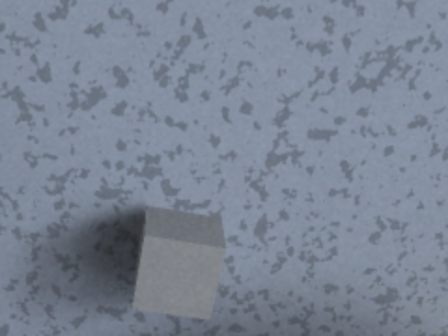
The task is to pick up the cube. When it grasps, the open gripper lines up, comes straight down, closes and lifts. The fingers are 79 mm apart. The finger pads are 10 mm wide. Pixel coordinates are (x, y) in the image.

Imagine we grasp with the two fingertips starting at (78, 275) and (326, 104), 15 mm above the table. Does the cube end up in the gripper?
No.
